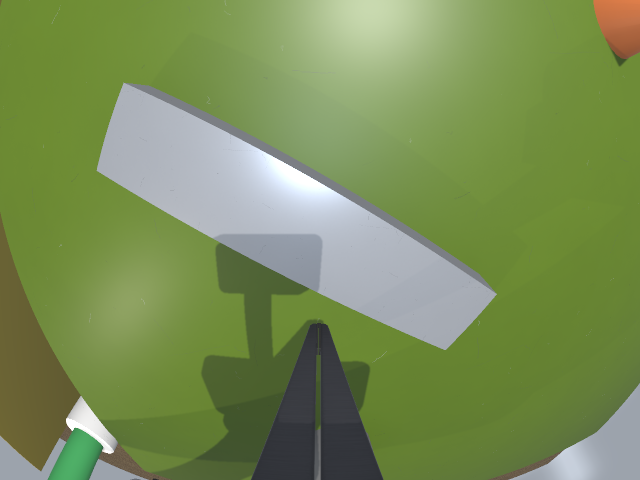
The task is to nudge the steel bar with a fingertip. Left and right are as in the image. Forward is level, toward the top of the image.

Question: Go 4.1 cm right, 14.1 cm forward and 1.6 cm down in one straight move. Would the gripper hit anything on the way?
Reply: Yes.
